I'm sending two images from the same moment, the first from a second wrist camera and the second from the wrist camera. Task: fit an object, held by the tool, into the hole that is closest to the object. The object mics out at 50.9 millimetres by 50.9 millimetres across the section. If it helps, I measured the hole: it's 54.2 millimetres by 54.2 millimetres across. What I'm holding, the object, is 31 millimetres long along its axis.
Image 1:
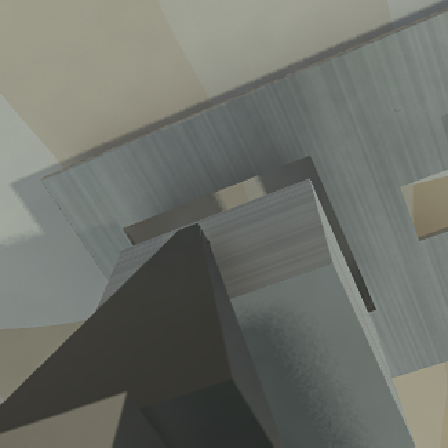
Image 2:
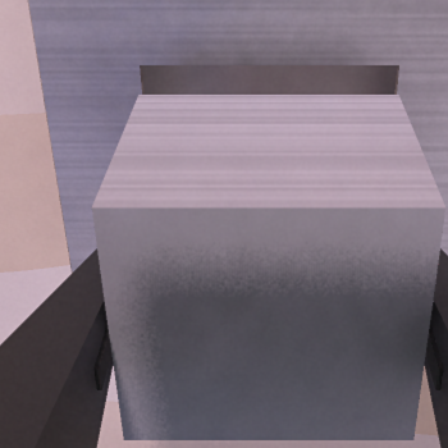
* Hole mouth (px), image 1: (254, 270)
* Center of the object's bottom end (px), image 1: (253, 291)
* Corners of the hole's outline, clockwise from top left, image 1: (122, 228), (310, 155), (376, 309), (208, 365)
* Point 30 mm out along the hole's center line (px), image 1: (256, 362)
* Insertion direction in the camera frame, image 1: [0.00, -0.35, 0.94]
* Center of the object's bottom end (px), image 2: (268, 199)
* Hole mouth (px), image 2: (269, 172)
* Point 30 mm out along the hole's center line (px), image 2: (269, 285)
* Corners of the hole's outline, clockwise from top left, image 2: (139, 65), (399, 65), (381, 264), (157, 264)
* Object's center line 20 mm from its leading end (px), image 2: (268, 278)
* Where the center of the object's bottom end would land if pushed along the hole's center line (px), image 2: (268, 173)
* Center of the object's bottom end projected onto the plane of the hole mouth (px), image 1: (253, 270)
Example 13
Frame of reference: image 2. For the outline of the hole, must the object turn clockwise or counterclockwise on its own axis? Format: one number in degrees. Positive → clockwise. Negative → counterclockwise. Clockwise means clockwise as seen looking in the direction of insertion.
0
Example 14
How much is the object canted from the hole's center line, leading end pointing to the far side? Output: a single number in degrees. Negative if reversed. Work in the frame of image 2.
0
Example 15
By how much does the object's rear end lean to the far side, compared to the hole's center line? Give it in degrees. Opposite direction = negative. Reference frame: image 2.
0
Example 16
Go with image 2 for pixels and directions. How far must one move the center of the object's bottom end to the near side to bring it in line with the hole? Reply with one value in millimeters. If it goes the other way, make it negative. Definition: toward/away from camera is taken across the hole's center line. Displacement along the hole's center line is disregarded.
0.3
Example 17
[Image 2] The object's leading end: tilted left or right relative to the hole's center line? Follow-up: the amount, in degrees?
0°
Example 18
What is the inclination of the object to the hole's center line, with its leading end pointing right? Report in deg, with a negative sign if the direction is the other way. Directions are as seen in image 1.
0
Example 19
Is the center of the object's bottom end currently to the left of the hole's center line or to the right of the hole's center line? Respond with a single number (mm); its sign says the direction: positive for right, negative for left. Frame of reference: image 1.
-0.3
